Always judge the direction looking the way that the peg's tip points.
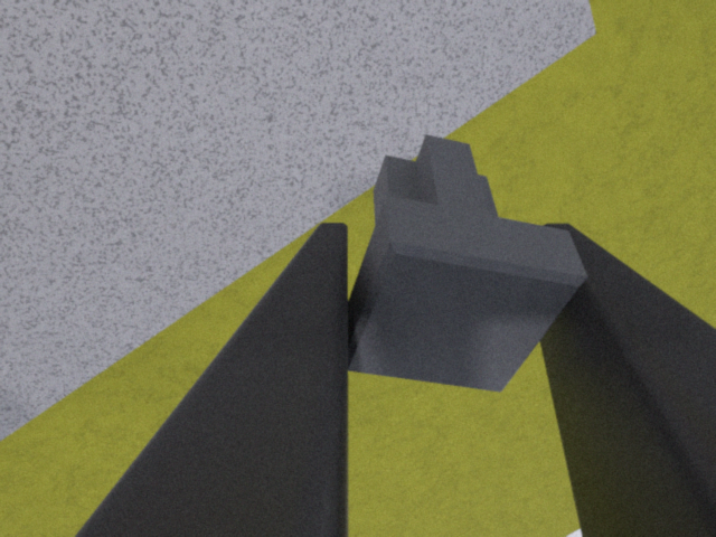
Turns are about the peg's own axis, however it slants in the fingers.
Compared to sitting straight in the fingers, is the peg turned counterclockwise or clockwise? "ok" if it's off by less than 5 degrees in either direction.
Clockwise
